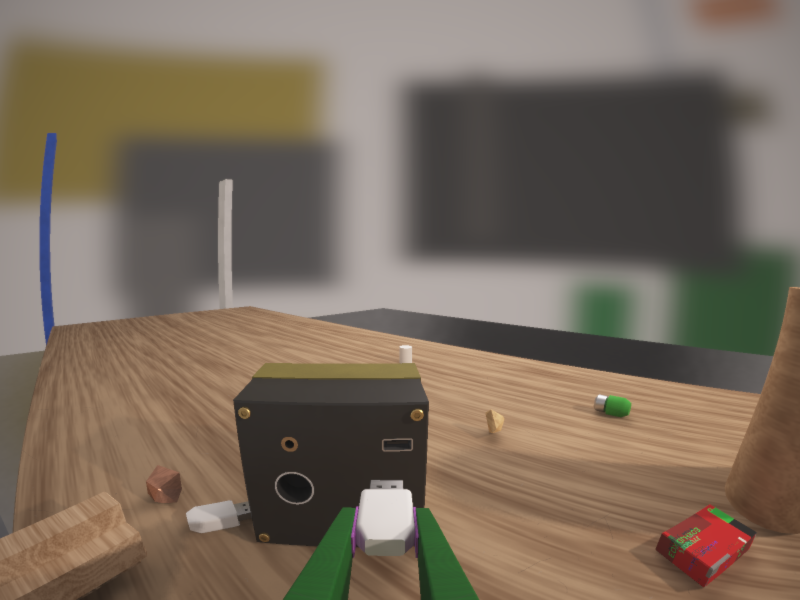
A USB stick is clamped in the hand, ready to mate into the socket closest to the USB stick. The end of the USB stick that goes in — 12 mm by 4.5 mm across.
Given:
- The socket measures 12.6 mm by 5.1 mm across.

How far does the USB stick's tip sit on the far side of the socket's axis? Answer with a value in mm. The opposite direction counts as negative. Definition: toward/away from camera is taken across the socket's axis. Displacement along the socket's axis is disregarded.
-1
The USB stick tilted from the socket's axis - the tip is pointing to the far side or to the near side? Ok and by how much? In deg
far side, 7°
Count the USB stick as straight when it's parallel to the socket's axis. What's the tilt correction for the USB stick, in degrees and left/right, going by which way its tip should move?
3° left
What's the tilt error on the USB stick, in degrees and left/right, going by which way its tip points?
3° right
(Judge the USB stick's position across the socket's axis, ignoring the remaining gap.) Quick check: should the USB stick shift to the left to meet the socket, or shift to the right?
It should shift to the right.
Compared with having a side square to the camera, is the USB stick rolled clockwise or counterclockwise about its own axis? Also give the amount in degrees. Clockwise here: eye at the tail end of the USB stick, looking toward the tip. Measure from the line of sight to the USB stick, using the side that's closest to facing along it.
counterclockwise, 2°
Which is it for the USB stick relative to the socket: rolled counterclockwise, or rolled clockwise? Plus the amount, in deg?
0°
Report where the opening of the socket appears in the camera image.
(397, 445)
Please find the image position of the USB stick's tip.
(386, 485)
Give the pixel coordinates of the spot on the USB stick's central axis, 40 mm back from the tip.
(385, 545)
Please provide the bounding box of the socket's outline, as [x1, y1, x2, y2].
[383, 439, 411, 450]
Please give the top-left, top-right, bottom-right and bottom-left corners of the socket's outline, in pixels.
(383, 440), (411, 439), (411, 449), (383, 450)
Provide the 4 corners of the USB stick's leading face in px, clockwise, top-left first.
(370, 479), (402, 479), (402, 490), (370, 490)
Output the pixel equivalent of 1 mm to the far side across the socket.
1.9
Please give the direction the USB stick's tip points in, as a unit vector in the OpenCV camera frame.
[0.00, 0.00, 1.00]
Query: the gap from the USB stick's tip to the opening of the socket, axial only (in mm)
34 mm
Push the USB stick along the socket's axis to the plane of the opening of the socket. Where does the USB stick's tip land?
(383, 445)
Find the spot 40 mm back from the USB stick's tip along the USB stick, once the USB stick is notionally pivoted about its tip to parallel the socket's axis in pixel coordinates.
(392, 557)
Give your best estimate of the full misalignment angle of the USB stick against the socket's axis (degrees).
7°
